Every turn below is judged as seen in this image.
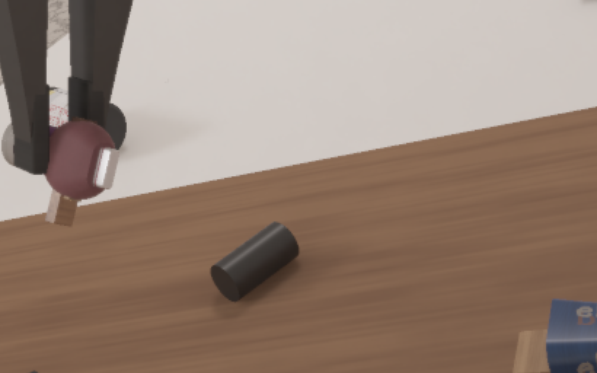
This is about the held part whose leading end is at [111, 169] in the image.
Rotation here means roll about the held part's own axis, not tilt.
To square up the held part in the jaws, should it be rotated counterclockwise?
Yes
